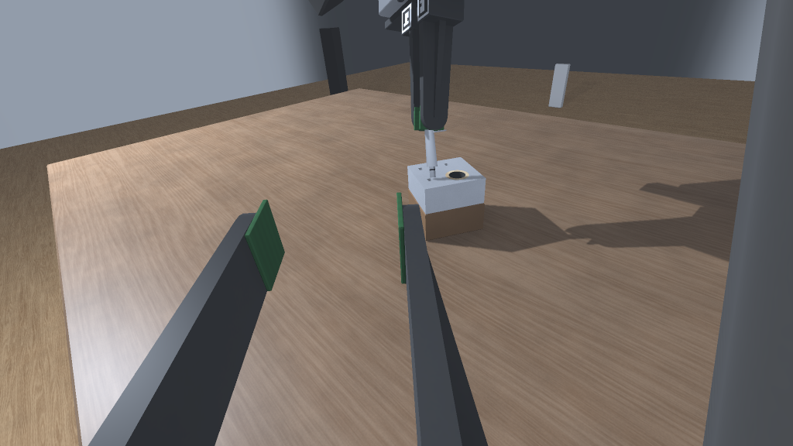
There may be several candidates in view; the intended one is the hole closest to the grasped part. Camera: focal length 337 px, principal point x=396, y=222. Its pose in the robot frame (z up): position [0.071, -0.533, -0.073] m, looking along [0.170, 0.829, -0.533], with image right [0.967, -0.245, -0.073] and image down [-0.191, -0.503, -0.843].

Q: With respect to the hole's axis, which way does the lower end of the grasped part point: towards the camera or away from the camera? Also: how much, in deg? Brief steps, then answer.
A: If it were straight, the grasped part would be seen about 65° from end-on
It's seen about 85° from end-on
Its rear end leans 85 - 65 = 20° away from the camera, so its lower end points towards the camera
So: towards, 20 degrees

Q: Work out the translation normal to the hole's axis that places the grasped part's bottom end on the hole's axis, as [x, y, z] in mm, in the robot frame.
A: [-2.7, 0.1, 0.0]

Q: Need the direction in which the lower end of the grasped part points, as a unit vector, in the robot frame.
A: [-0.05, -0.34, -0.94]

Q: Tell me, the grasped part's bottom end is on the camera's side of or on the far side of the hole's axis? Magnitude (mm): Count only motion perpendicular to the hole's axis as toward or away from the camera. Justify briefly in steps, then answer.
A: Lower end at x=432, y=177, hole at x=429, y=179
Gap along the axis ≈ 1.7 mm
Pushed straight in, it lands at x=432, y=179
Its miss has a component of 0.4 px away from the camera
Scale that way ≈ 0.56 px/mm
Offset = 0.4 / 0.56 = 0.7 mm
So: far side, 0.7 mm

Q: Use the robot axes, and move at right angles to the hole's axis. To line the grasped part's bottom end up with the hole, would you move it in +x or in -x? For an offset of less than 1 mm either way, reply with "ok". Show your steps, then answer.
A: Move right ≈ -2.6 mm, along [0.95, -0.32, 0.00]
Move away from the camera ≈ -0.8 mm, along [0.32, 0.95, 0.00]
x: -2.6 × 0.95 + -0.8 × 0.32 = -2.7 mm
So: -x

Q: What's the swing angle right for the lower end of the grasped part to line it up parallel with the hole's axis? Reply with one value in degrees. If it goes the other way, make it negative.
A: -4

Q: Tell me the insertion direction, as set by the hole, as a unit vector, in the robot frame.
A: [0.00, 0.00, -1.00]

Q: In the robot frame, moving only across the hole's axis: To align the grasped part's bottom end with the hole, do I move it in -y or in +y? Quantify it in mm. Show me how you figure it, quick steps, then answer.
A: Move right ≈ -2.6 mm, along [0.95, -0.32, 0.00]
Move away from the camera ≈ -0.8 mm, along [0.32, 0.95, 0.00]
y: -2.6 × -0.32 + -0.8 × 0.95 = 0.1 mm
So: +y, 0.1 mm

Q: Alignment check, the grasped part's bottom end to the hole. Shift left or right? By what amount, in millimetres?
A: left, 2.6 mm

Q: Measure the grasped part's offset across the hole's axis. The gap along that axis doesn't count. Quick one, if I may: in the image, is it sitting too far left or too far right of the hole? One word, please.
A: right

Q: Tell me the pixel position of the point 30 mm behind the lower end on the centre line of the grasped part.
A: x=429, y=137

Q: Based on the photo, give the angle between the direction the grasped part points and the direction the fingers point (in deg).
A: 6 degrees

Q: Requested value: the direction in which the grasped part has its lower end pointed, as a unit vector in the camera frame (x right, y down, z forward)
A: [0.10, 0.97, 0.21]
